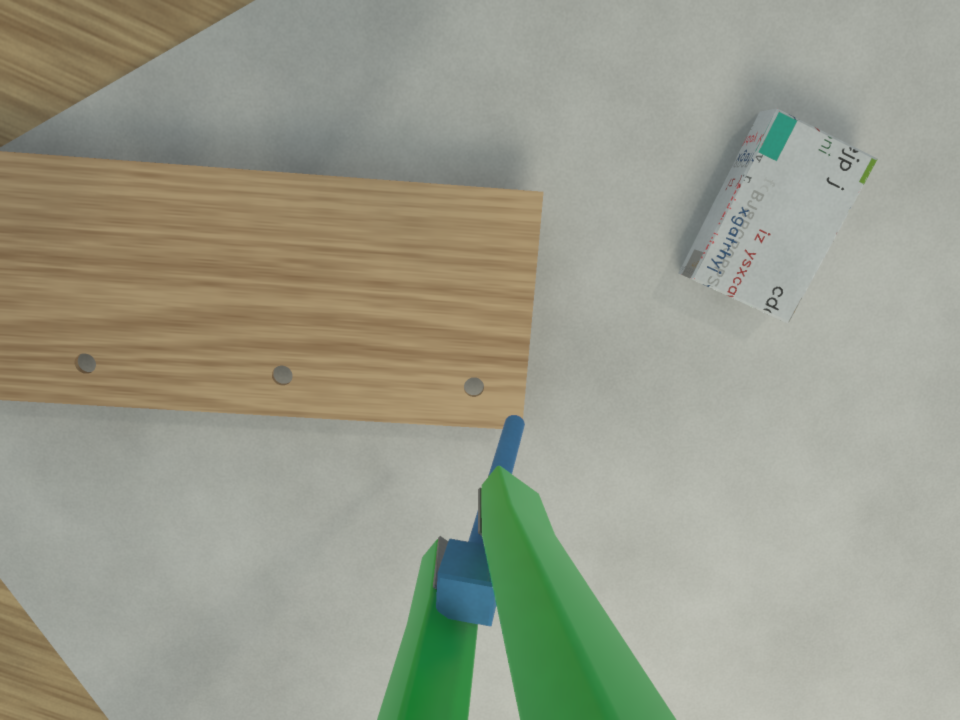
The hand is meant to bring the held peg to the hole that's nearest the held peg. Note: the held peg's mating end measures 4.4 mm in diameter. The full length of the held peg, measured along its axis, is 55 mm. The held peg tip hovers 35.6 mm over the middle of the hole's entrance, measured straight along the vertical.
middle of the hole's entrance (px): [473, 387]
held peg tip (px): [514, 423]
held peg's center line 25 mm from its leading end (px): [496, 489]
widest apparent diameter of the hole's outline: 20 px
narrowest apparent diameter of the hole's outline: 19 px
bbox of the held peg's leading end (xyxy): [504, 414, 524, 432]
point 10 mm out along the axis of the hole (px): [475, 397]
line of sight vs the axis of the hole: 16°
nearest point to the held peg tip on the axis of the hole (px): [478, 431]
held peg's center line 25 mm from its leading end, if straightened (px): [525, 465]
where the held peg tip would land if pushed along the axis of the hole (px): [503, 380]
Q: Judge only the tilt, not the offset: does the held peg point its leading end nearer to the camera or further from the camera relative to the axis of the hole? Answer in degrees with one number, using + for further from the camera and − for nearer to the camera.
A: -10
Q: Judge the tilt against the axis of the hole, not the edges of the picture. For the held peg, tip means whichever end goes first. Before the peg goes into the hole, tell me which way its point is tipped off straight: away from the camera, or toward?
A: Toward
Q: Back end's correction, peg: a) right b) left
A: a
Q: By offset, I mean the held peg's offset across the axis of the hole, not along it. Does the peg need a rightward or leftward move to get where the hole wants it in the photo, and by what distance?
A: Leftward, 8.1 mm
